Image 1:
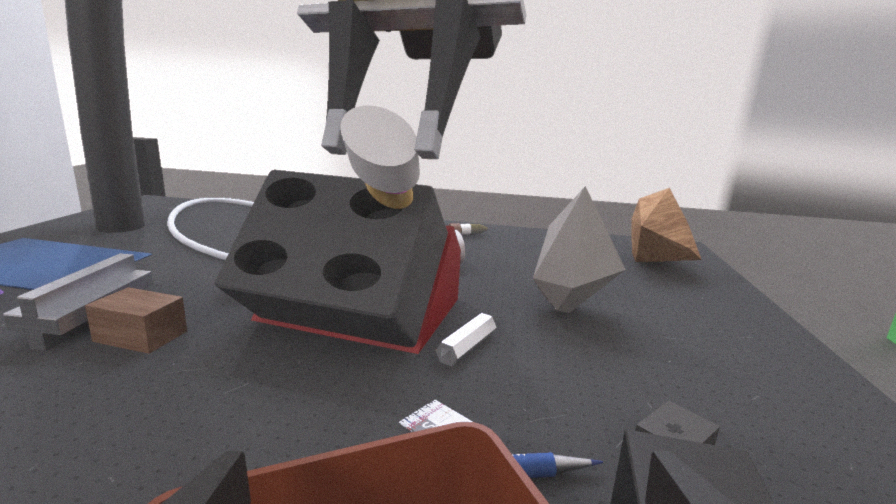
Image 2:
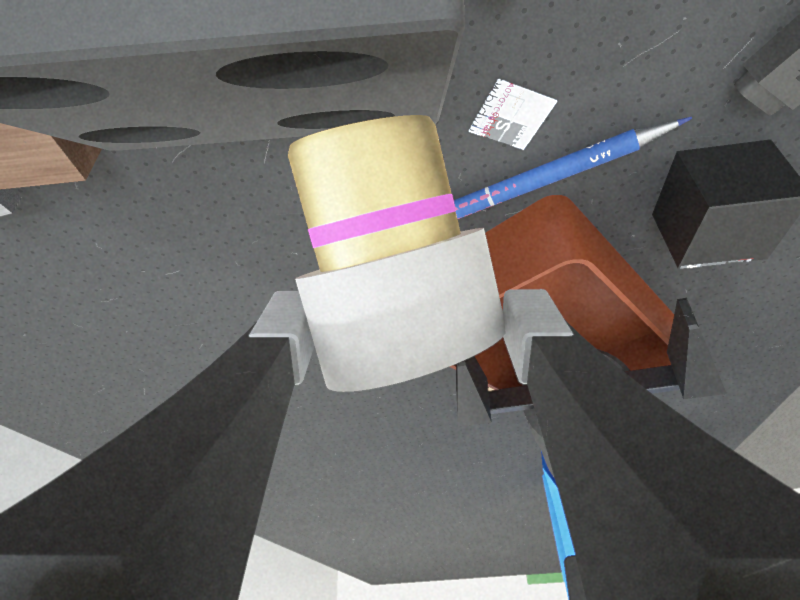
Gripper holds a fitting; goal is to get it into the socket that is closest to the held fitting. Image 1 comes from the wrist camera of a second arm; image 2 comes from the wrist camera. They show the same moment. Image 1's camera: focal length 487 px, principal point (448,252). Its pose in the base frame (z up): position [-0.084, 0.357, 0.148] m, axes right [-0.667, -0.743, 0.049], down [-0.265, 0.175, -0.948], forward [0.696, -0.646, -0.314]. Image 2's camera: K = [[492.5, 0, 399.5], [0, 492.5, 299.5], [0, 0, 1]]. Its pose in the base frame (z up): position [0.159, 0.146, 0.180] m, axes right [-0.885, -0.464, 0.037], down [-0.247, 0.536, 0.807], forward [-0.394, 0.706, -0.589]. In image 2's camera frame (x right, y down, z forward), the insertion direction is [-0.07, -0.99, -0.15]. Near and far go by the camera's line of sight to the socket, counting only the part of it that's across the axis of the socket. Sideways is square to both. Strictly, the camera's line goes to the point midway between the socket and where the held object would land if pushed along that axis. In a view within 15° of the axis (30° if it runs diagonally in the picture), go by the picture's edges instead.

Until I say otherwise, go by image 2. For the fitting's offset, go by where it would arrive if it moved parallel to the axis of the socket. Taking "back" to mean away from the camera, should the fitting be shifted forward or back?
back
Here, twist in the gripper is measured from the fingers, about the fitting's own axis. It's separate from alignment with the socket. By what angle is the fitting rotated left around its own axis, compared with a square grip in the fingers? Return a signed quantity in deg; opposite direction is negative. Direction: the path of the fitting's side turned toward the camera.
-28.4
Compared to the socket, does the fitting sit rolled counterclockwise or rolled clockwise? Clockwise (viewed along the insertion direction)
clockwise
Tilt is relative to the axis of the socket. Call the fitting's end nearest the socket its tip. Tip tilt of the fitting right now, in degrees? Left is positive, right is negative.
+10.2°
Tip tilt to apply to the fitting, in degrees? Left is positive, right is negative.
-10.2°
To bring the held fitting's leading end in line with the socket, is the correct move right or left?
left
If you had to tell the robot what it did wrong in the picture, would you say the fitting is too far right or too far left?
I'd say it's too far right.
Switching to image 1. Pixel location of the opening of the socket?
(376,202)
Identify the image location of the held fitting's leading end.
(389,189)
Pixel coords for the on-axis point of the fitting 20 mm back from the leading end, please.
(385,168)
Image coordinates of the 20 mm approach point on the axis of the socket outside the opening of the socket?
(366,182)
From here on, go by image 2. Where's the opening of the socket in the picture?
(303,71)
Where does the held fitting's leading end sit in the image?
(362,132)
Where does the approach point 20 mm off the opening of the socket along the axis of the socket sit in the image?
(312,174)
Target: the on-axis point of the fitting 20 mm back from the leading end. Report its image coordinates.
(387,231)
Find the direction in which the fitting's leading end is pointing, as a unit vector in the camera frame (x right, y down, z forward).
[-0.25, -0.96, -0.15]
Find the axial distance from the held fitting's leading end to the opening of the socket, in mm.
12.8
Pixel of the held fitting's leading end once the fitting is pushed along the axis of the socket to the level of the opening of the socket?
(357,64)
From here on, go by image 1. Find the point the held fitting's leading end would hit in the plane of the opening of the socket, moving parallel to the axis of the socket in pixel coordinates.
(395,202)
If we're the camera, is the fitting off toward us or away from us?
toward us
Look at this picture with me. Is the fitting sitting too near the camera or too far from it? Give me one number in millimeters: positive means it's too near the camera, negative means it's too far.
+5.7 mm
